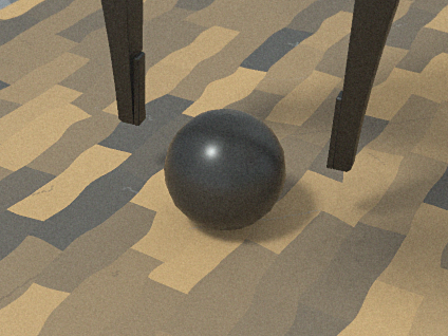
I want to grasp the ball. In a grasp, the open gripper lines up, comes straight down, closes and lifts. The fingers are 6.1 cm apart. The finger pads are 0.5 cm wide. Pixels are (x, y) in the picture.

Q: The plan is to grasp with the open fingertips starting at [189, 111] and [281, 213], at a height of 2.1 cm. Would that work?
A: Yes.
